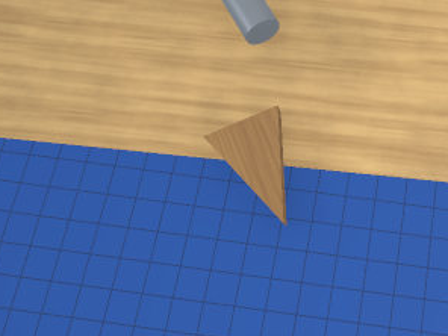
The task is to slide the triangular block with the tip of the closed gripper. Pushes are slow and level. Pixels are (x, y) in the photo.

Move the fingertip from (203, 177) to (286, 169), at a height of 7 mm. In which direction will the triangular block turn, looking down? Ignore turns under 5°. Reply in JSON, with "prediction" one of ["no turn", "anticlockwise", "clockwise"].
{"prediction": "anticlockwise"}
